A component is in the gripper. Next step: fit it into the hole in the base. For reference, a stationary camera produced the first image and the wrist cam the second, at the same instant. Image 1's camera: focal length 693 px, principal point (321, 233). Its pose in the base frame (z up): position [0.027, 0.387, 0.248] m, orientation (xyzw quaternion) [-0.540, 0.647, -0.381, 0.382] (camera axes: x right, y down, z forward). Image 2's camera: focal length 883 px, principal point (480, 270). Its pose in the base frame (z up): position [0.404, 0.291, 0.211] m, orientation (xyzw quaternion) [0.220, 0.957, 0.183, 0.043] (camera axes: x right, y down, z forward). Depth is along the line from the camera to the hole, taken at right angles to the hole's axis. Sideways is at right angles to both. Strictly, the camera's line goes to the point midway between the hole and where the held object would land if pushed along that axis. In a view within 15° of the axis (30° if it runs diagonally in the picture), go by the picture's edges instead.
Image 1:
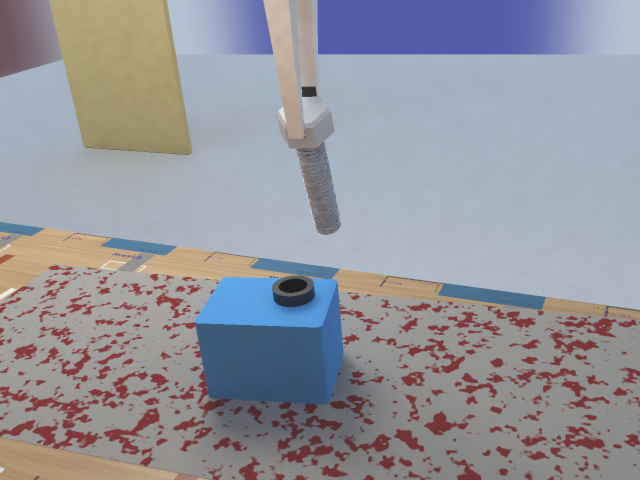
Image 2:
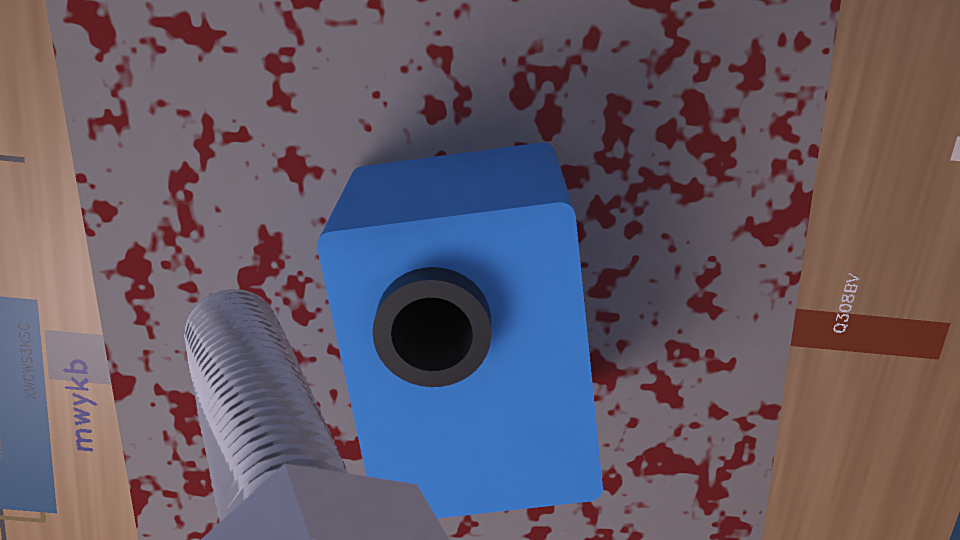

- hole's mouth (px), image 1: (292, 285)
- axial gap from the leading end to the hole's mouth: 28.8 mm
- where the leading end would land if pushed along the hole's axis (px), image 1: (331, 260)
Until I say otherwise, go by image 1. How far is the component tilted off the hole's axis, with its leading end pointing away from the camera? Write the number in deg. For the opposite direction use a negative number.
+21
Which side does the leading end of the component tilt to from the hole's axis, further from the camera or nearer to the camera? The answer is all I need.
further
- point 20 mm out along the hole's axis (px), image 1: (290, 260)
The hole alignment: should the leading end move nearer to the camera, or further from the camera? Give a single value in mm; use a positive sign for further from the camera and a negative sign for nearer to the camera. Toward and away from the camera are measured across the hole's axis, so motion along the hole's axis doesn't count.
-32.7
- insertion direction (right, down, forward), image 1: [0.08, 0.90, 0.42]
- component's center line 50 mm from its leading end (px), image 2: (267, 442)
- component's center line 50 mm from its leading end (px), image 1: (316, 175)
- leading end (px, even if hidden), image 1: (328, 225)
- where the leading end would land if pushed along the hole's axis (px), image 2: (262, 279)
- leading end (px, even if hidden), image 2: (231, 330)
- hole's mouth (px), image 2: (431, 335)
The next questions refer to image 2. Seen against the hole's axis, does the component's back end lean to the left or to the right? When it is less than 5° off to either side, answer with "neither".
right
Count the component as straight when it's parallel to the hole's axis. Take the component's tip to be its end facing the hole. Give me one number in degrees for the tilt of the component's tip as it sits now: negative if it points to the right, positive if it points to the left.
+19°
